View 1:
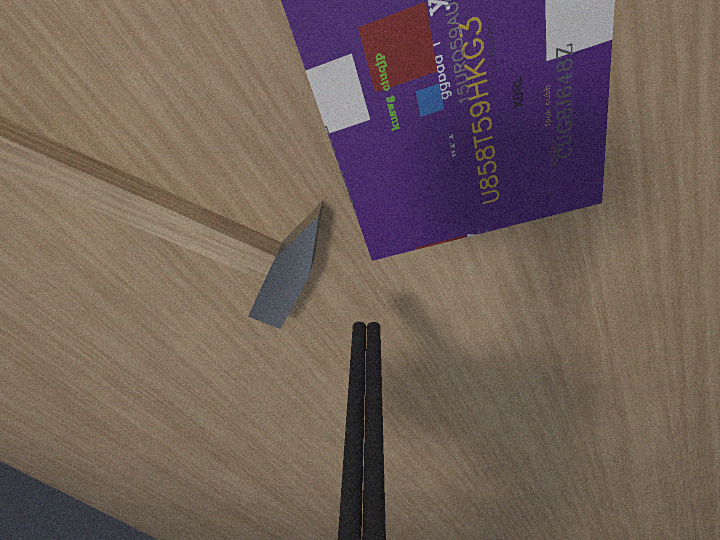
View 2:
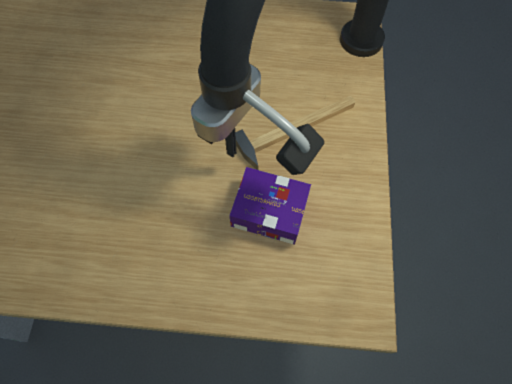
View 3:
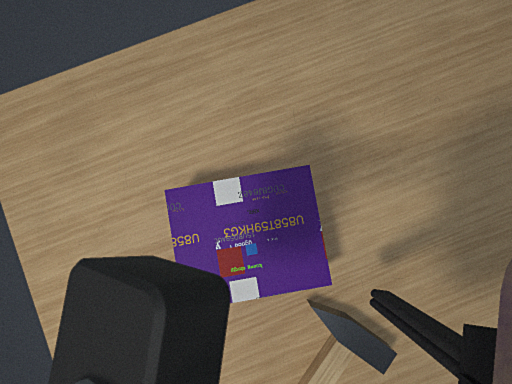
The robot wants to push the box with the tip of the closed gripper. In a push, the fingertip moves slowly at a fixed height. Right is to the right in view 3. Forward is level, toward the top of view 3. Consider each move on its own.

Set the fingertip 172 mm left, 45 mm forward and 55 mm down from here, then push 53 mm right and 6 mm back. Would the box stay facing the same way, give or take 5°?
Yes.

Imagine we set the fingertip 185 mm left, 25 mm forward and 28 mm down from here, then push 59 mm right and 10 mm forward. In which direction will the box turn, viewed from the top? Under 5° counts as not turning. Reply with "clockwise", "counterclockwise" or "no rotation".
no rotation

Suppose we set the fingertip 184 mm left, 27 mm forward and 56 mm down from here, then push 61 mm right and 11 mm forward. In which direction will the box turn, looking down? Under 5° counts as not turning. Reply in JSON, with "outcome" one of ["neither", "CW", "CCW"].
{"outcome": "neither"}
